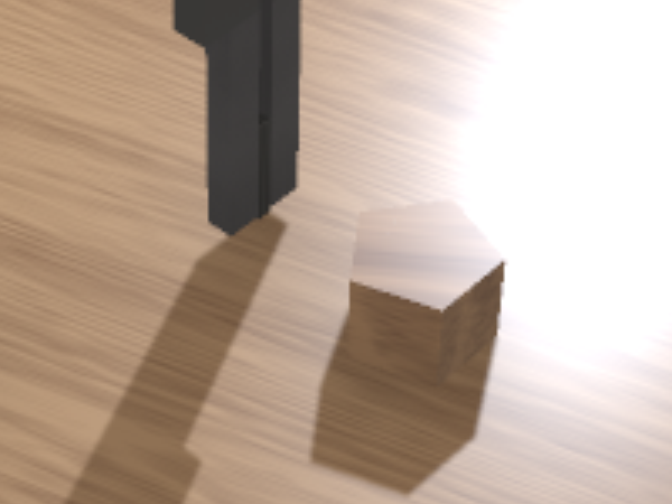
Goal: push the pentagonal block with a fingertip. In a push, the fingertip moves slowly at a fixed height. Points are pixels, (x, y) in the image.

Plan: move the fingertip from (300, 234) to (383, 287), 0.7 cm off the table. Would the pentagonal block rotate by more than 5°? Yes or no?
No
